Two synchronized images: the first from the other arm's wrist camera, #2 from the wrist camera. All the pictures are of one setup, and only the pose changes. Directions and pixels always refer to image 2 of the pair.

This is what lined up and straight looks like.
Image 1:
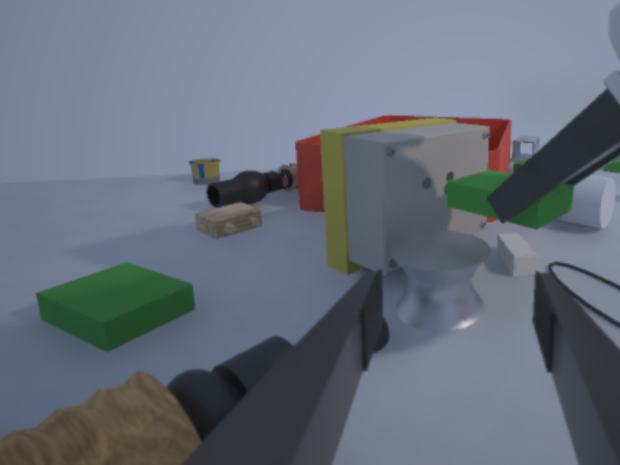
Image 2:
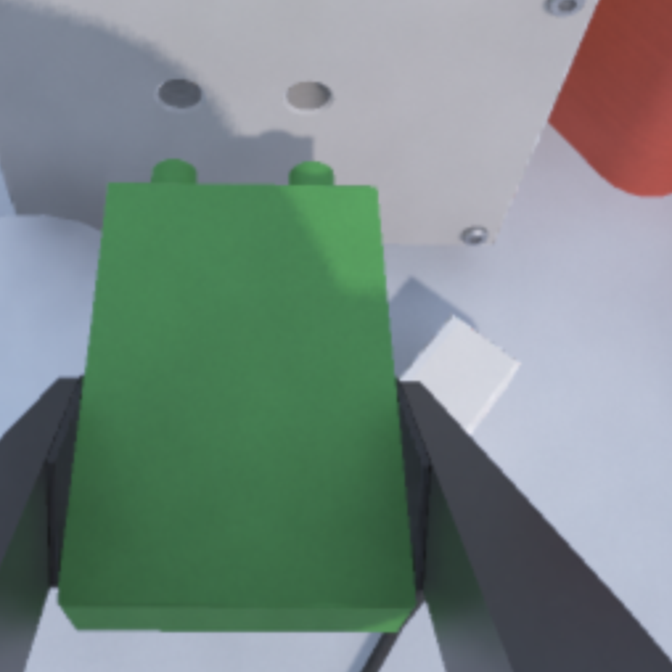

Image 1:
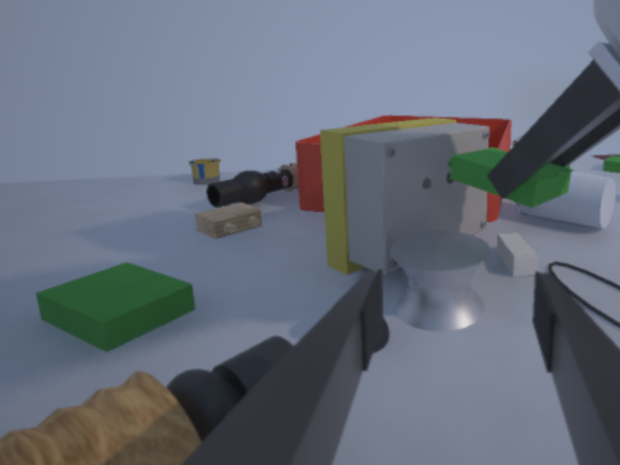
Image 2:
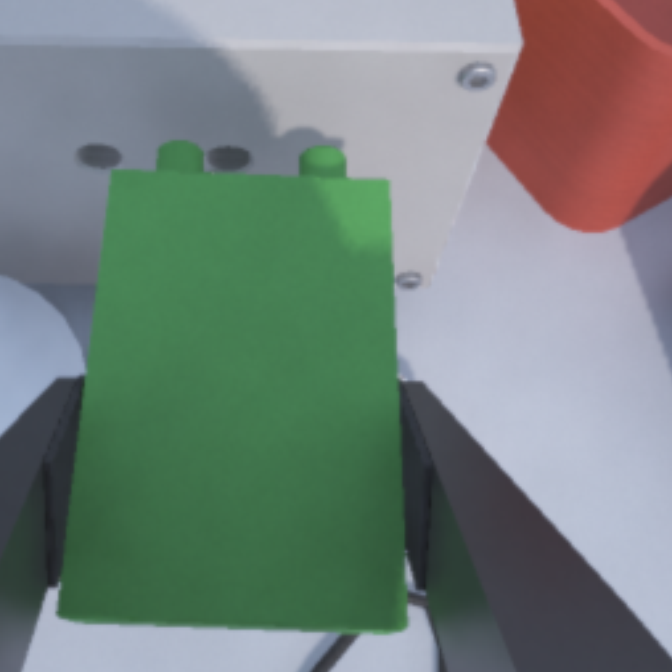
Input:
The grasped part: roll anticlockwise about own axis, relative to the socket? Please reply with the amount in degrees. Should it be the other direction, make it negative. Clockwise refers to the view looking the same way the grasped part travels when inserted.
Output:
0
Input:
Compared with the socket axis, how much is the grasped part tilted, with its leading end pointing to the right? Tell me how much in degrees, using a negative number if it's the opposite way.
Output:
1
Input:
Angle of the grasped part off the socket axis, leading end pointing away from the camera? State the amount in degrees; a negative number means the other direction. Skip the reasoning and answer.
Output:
-6
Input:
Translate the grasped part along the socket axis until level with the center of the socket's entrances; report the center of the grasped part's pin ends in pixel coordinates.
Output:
[252, 116]
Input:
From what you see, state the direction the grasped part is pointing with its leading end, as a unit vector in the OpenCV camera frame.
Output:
[0.03, -0.88, 0.48]

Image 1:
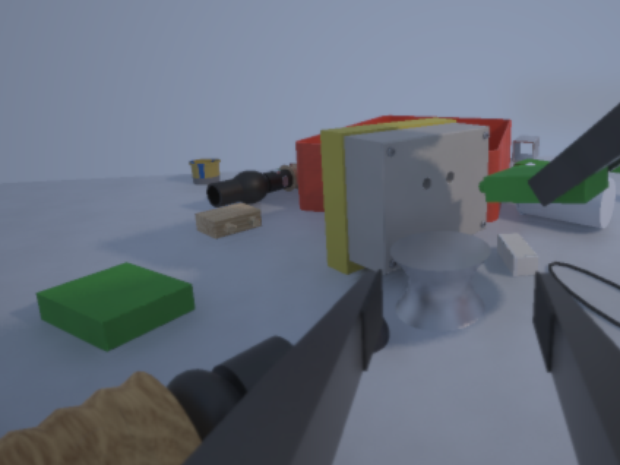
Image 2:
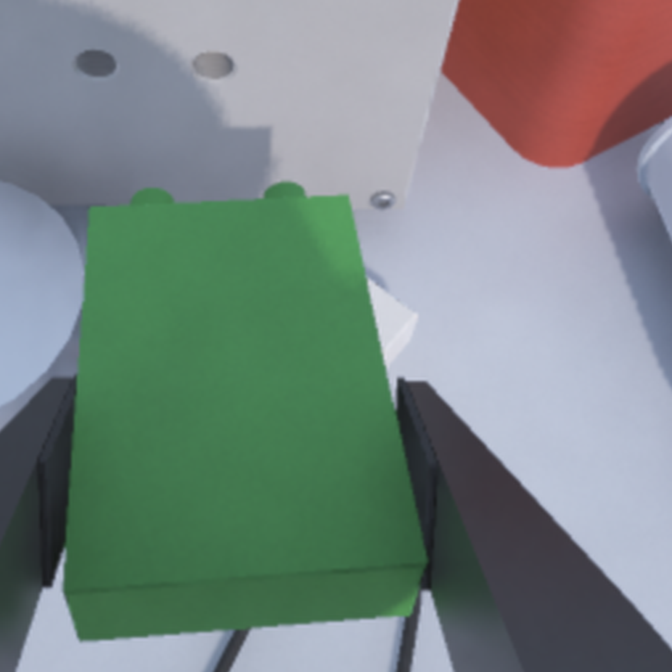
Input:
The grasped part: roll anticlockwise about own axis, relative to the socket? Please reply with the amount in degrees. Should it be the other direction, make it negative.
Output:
0
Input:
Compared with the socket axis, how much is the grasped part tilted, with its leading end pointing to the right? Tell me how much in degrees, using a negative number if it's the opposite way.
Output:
-4
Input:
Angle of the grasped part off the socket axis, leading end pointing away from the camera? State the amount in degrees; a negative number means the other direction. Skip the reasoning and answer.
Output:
10
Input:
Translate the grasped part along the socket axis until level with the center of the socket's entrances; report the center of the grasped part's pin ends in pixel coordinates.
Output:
[223, 63]
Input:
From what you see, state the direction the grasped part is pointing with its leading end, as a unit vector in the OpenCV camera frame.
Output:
[-0.08, -0.69, 0.72]
